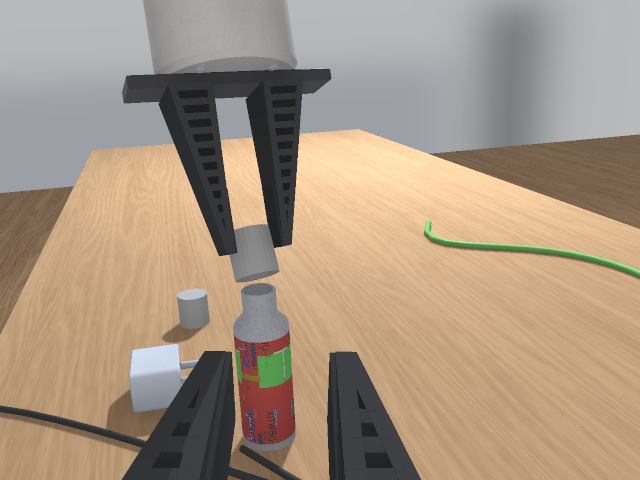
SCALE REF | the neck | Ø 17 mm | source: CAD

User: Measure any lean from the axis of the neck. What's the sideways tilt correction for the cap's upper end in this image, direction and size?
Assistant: Right, 9°
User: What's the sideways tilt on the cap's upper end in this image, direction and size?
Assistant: Left, 9°
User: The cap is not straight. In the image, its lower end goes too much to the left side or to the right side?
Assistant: right
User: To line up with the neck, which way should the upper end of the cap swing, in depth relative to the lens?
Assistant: Toward the lens
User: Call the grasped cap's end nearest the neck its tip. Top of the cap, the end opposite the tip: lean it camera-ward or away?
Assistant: Camera-ward
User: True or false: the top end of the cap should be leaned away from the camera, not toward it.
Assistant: False
